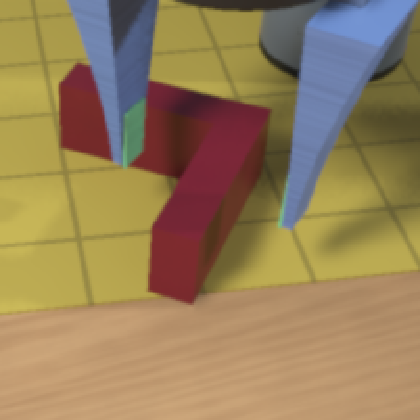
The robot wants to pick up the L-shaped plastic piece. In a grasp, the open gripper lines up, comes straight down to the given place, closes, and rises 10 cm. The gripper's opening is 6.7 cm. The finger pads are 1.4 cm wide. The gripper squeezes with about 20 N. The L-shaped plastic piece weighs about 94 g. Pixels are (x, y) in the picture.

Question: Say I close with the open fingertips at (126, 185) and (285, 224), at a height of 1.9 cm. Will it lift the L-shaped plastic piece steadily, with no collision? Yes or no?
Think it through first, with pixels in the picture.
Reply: Way in: clear.
The fingers overlap it by 1.5 cm from their tips.
Width at the pads: 1.9 cm
Once gripped, the pads press on it head-on.
Weight: about 94 g
Center of mass: (178, 163), 3.0 cm horizontally from the middle of where it's gripped
The pads can hold that.
Answer: Yes
